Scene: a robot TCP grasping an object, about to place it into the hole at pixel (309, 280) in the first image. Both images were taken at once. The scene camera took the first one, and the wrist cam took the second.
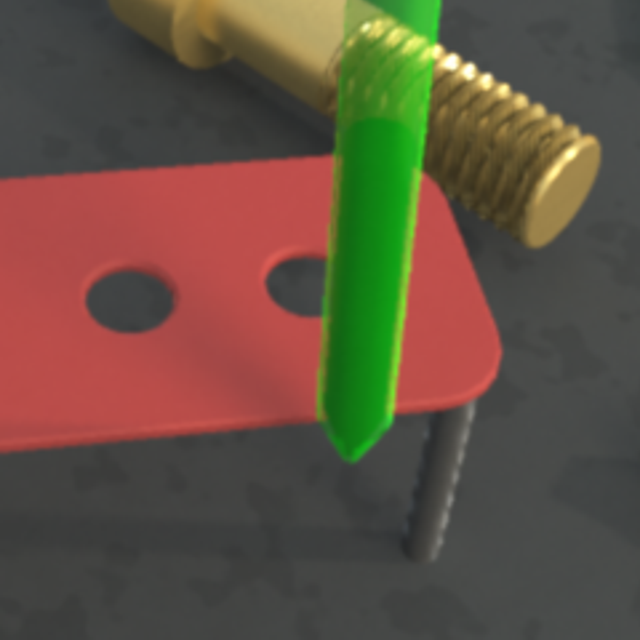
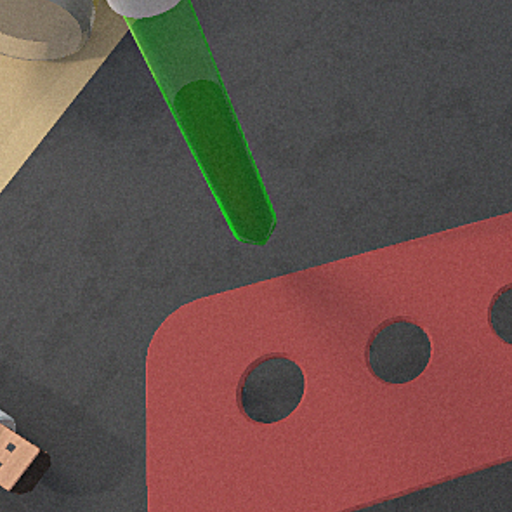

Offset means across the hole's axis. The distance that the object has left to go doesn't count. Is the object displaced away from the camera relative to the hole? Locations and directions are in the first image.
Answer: No

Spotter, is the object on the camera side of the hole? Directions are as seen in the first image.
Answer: Yes

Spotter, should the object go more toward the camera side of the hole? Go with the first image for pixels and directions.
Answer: No

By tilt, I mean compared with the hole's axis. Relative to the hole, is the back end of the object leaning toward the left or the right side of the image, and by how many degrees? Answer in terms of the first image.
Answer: Toward the left side, 3.1 degrees

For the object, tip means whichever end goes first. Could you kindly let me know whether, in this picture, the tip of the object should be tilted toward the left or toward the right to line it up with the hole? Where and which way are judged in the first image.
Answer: The tip should be tilted toward the left.

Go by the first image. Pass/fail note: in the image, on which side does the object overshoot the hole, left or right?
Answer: Right

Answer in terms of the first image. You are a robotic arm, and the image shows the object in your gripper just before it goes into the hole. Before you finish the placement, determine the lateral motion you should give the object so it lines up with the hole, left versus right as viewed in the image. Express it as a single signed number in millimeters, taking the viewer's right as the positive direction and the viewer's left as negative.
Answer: -7.9 mm

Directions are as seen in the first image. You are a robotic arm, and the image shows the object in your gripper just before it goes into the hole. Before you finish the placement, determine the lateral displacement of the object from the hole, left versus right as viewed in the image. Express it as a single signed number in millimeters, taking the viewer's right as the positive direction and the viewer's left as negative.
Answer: +7.9 mm
